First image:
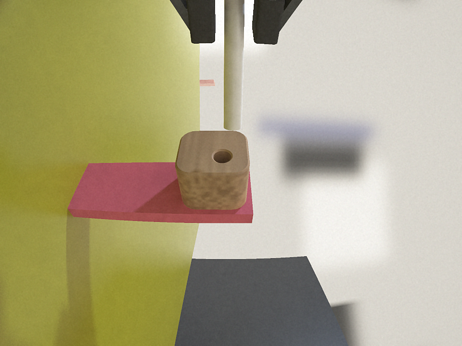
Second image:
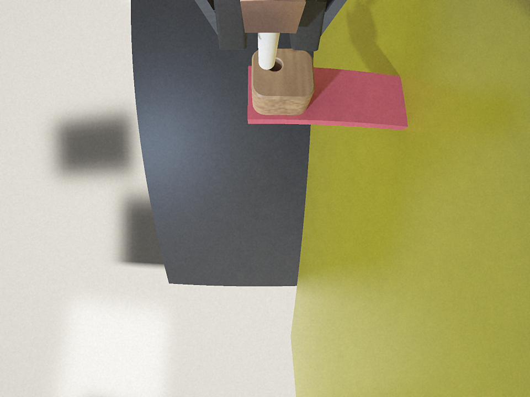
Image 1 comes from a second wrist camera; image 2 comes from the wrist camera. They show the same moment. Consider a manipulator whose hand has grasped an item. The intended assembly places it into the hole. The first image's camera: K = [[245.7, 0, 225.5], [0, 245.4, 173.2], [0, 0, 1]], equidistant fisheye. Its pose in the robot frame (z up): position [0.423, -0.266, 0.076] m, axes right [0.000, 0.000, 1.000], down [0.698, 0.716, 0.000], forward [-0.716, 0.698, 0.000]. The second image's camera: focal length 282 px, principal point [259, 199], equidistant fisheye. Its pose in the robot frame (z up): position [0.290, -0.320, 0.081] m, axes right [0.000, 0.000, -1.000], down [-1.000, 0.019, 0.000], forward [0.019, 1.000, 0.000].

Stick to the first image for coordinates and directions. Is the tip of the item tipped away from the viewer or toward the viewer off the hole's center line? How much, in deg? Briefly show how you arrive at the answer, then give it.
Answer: If it were straight, the item would be seen about 54° from end-on
It's seen about 69° from end-on
Its tail end leans 69 - 54 = 15° away from the viewer, so its tip points toward the viewer
So: Toward, 15°
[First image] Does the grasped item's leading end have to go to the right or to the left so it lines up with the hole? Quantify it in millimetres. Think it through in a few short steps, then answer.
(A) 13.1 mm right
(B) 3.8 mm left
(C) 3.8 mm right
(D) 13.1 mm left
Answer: Tip at [232, 127], hole at [222, 155]
Gap along the axis ≈ 9.8 mm
Pushed straight in, it lands at [232, 147]
Its miss has a component of 10.0 px to the right
Scale that way ≈ 2.6 px/mm
Offset = 10.0 / 2.6 = 3.8 mm
So: B
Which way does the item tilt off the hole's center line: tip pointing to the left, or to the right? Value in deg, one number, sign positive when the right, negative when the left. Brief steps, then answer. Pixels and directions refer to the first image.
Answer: Tip at [232, 127]
30 mm back along its center line: [233, 44]
If it were straight, that would be at [234, 47]
The difference has a component of 0.4 px to the right
At about 3.19 px/mm, that's 0.4 / 3.19 = 0.1 mm
Its tail end leans asin(0.1 / 30) = 0° that way
So: 0
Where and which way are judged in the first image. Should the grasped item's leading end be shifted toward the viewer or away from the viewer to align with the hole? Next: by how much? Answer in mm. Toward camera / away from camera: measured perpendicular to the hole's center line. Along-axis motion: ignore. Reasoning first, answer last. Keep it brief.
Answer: The first image: tip at [232, 127], hole at [222, 155]
The second image: tip at [266, 62], hole at [274, 64]
Let g be the gap along the axis, d the offset away from the first image's camera, and s the offset to the right in the first image
s ≈ 3.8 mm
In the first image it looks 10.4 mm out along the axis: 0.74 g + 0.67 d - 0.02 s = 10.4
In the second image it looks 0.6 mm out along the axis: 0.51 g - 0.85 d - 0.08 s = 0.6
Solving: g = 9.8 mm, d = 4.8 mm
So: Toward, 4.8 mm
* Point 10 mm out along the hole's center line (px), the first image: [221, 134]
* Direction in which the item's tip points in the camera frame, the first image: [-0.01, 0.85, 0.53]
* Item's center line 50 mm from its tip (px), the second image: [270, 6]
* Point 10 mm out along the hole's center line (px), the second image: [275, 52]
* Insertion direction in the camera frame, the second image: [0.00, 0.06, 1.00]
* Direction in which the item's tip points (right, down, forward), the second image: [0.01, -0.19, 0.98]
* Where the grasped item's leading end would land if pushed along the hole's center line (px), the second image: [266, 73]
